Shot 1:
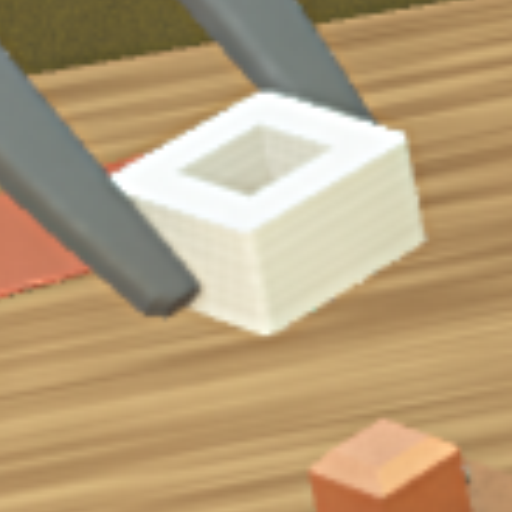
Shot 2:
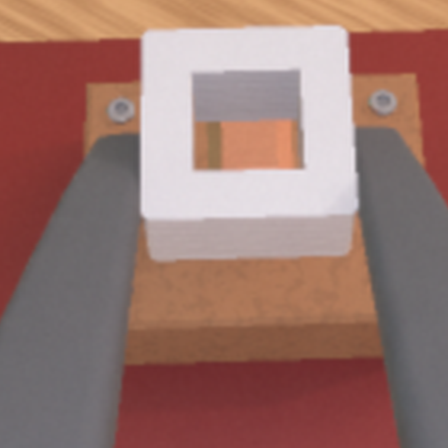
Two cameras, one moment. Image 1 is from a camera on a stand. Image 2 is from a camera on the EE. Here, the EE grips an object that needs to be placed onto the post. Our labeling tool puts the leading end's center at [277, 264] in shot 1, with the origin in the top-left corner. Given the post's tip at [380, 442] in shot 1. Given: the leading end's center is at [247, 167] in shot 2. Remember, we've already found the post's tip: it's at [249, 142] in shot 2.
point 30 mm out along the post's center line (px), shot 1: [331, 189]
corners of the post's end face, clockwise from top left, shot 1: [331, 450], [382, 418], [430, 435], [379, 467]
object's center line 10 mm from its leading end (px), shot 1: [259, 180]
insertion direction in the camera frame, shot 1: [0.11, 0.91, 0.41]
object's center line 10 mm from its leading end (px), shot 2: [247, 129]
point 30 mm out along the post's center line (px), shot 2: [246, 26]
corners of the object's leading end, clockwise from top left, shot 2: [149, 83], [339, 78], [350, 256], [149, 261]
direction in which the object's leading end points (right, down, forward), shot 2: [0.00, 0.40, 0.92]
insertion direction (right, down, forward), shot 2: [0.01, 0.40, 0.92]
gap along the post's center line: 18.1 mm
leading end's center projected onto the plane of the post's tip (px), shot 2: [249, 225]
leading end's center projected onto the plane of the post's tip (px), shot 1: [306, 413]

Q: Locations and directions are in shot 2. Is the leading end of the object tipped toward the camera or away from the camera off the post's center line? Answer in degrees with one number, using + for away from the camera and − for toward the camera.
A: 0

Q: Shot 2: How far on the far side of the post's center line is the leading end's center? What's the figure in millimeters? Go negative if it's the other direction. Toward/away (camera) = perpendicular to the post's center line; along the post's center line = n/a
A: -11.9

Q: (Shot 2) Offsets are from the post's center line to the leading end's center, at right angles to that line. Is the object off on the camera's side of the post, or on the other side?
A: the camera's side

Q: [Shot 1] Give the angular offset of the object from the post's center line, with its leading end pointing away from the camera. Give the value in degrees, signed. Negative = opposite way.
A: 0

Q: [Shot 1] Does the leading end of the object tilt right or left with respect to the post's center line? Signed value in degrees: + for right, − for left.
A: 1

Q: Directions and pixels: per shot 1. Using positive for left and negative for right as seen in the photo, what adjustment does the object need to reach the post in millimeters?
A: -6.9 mm

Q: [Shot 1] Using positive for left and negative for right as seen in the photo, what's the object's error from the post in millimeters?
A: +6.9 mm
